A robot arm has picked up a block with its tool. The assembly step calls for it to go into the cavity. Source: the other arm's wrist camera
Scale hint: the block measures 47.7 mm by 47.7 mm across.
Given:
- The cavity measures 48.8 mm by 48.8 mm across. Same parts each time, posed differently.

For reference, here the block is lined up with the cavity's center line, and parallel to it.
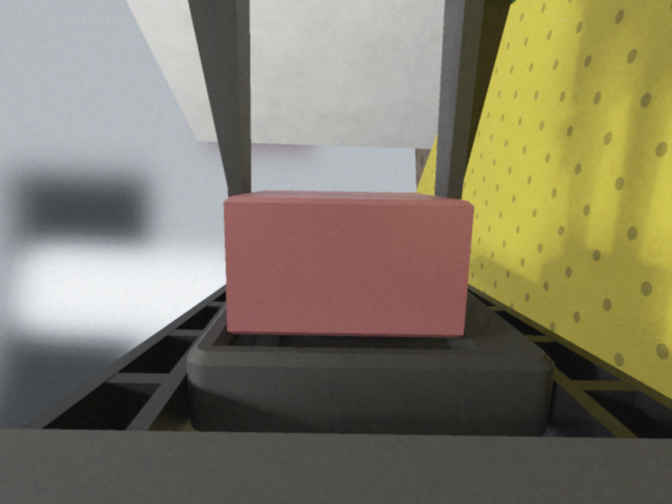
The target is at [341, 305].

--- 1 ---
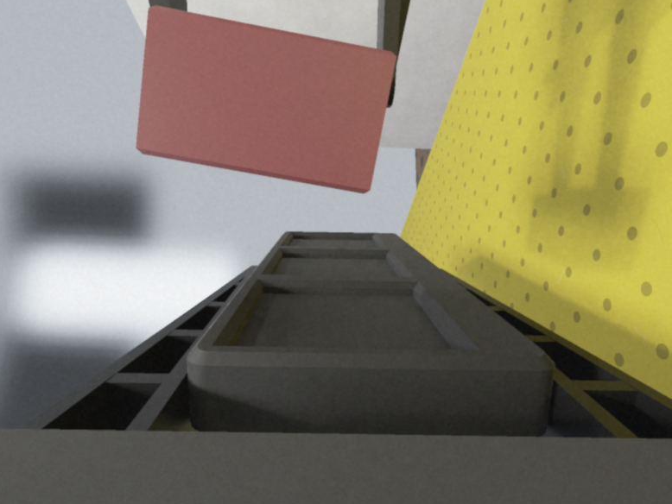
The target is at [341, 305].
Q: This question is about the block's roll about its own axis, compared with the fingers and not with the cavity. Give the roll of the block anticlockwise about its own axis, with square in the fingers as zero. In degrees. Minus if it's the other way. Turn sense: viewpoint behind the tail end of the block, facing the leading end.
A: 0
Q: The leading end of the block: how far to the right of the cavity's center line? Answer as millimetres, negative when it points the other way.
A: -19.0
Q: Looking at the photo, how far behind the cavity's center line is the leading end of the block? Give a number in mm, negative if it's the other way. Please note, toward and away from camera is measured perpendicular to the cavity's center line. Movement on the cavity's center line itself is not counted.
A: 7.0
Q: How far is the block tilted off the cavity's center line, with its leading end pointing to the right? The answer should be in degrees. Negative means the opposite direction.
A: -9
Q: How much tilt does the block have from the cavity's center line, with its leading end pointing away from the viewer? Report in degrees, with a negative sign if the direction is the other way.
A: 0
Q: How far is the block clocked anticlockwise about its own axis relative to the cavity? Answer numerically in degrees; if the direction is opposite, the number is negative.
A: 1
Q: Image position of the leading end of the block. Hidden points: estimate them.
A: [269, 176]
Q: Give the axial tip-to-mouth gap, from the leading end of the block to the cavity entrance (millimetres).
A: 33.1 mm

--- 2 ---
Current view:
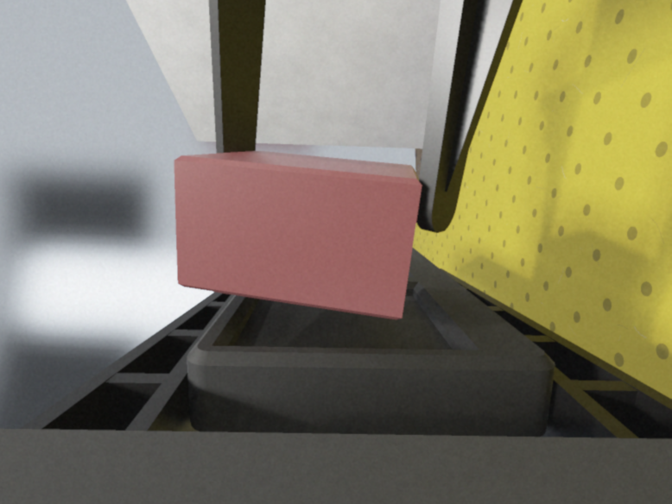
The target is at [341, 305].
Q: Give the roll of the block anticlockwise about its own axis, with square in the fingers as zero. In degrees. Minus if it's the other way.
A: 31
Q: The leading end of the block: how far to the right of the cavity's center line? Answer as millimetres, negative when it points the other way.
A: -8.3
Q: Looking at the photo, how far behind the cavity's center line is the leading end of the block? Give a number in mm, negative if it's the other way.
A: 2.0
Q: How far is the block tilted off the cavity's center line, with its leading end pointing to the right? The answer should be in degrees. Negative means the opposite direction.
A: -4
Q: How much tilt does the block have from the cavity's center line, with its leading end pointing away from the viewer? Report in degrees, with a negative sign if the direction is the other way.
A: 6
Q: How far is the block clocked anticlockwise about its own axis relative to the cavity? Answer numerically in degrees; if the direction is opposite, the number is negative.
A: -10
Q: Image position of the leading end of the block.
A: [309, 269]
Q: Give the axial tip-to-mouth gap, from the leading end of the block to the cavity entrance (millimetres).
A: 9.2 mm

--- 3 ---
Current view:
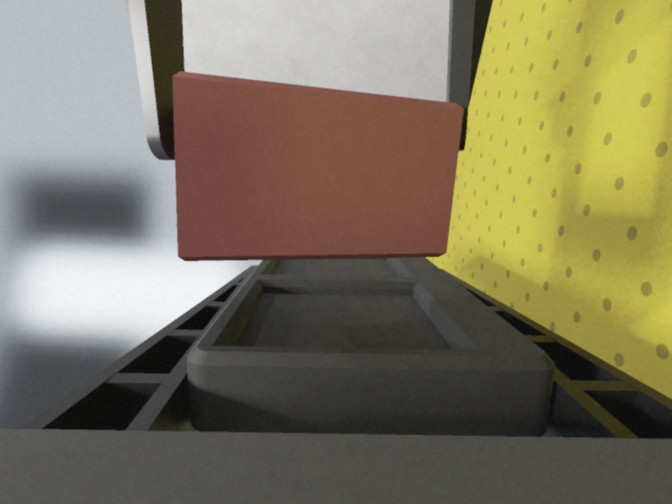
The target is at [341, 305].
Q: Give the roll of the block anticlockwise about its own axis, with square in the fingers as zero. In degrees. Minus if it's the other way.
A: 31
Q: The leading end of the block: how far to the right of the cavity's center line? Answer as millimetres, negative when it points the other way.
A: -11.3
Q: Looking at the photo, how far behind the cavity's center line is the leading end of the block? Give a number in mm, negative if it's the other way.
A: -9.8
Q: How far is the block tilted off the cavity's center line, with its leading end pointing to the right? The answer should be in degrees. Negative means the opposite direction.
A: -2
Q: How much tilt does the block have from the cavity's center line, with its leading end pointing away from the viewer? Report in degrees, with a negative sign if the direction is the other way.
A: 1
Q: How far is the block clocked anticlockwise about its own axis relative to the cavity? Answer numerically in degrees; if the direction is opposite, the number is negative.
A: 17
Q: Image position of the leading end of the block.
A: [295, 236]
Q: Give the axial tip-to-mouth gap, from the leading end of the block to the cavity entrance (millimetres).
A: 19.7 mm

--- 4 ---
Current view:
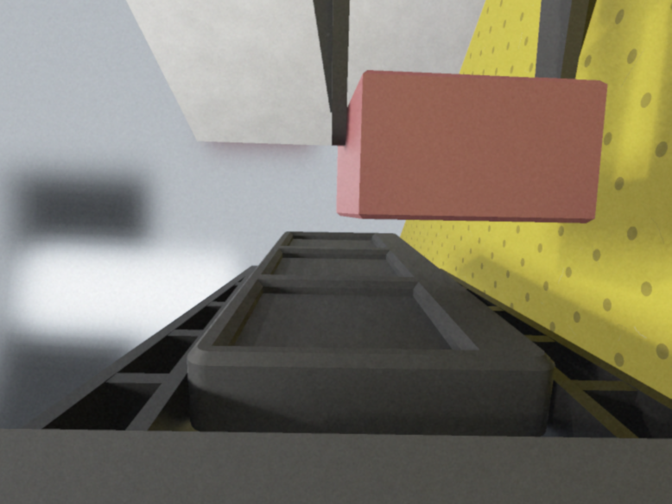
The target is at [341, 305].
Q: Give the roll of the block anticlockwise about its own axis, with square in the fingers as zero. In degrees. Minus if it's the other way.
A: 4
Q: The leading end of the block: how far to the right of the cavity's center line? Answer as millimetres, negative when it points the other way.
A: 23.6
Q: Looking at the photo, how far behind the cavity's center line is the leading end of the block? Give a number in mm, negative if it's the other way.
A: 5.8
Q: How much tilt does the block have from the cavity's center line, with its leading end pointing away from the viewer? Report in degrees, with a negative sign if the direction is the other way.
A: -4
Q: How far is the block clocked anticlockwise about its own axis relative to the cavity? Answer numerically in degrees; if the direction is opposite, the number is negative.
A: 4
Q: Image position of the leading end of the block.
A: [437, 218]
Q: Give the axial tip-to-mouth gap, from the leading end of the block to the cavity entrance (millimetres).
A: 23.1 mm

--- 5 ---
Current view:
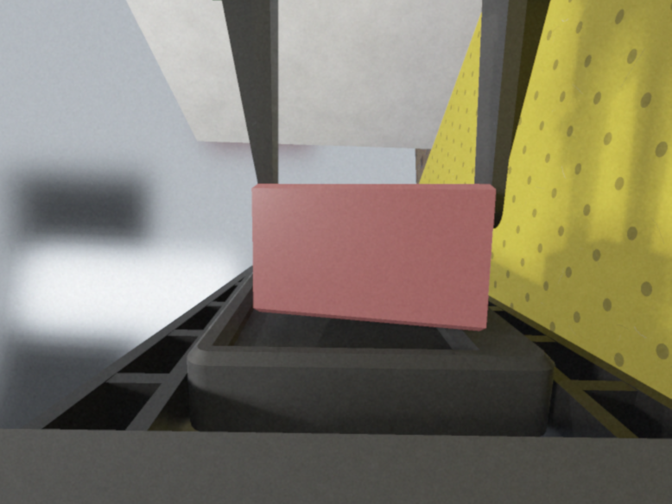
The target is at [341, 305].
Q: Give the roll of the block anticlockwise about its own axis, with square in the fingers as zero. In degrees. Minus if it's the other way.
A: -15
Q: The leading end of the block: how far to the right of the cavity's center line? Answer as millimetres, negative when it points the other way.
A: 9.1
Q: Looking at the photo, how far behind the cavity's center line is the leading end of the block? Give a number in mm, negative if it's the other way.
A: 1.4
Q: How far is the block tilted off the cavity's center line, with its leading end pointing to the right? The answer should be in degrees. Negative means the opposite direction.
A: 1
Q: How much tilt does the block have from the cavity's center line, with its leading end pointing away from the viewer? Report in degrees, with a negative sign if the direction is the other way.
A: -2
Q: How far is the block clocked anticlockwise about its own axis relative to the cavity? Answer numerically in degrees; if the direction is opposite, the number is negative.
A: -15
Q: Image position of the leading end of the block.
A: [376, 294]
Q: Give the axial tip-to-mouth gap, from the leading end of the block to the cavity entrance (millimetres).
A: 3.0 mm

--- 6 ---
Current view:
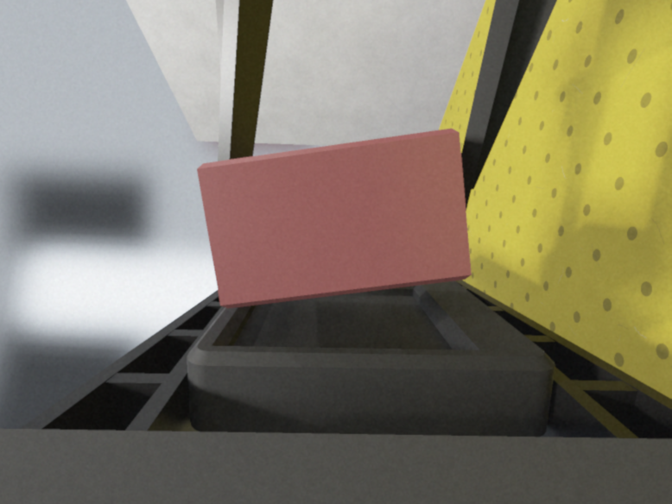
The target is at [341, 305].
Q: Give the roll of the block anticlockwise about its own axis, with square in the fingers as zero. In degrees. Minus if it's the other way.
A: 18
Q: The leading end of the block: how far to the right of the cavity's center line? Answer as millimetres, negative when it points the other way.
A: 0.4
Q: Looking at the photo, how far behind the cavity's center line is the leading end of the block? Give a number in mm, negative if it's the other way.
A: -3.6
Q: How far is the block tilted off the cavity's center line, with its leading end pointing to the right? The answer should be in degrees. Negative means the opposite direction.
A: 9
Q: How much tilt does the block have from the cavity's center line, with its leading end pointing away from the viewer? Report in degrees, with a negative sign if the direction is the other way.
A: -3
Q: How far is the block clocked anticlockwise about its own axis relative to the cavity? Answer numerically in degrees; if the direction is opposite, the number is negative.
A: -2
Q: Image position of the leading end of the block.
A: [343, 272]
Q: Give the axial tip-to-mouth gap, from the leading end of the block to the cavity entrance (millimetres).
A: 9.8 mm

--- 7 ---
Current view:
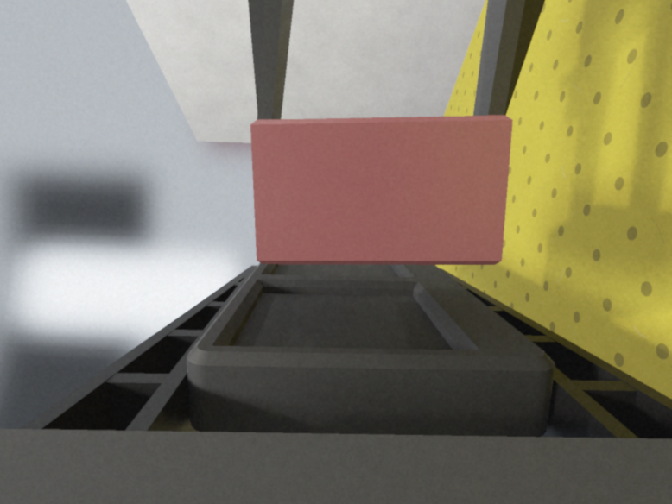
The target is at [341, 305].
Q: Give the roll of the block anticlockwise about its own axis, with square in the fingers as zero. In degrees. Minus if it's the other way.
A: 0
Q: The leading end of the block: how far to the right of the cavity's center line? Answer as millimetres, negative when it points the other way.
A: 7.2
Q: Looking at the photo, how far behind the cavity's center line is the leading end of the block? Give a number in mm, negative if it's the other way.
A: 0.8
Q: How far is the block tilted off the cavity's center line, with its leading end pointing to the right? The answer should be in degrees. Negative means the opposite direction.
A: 2
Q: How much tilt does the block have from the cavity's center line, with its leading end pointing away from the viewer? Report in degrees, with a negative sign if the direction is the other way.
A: 0
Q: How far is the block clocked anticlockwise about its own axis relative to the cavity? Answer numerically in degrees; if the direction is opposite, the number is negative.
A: -3
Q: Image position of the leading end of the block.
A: [370, 244]
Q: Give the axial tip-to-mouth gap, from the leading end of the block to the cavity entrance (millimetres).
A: 16.3 mm
